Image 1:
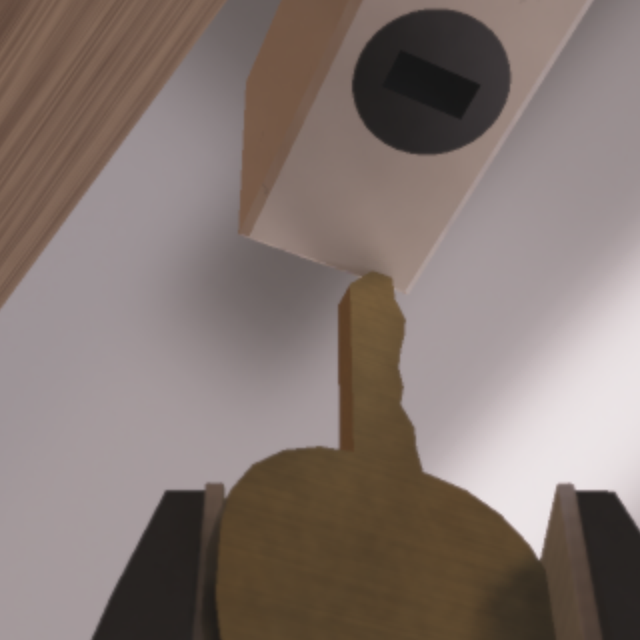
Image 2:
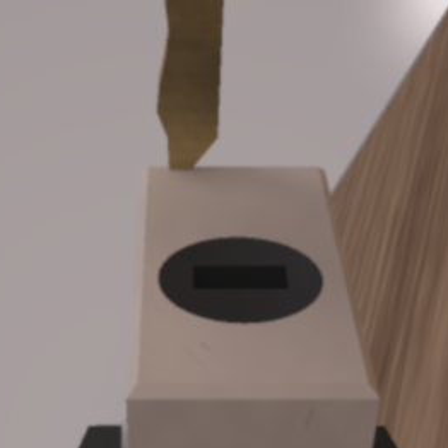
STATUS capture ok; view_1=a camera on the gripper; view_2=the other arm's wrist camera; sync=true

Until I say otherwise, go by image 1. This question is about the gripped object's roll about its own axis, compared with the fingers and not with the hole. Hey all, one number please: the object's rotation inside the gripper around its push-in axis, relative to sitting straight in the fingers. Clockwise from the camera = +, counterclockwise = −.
23°
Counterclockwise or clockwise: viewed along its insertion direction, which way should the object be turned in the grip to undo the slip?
It should be turned counterclockwise in the grip.
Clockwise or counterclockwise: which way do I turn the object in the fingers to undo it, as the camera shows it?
counterclockwise
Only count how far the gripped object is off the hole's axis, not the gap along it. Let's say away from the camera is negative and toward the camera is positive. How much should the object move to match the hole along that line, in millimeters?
+19.0 mm
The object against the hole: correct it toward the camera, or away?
toward the camera
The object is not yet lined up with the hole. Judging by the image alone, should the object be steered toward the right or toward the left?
Toward the right
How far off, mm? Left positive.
6.2 mm
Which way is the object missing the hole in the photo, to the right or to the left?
It's missing it to the left.
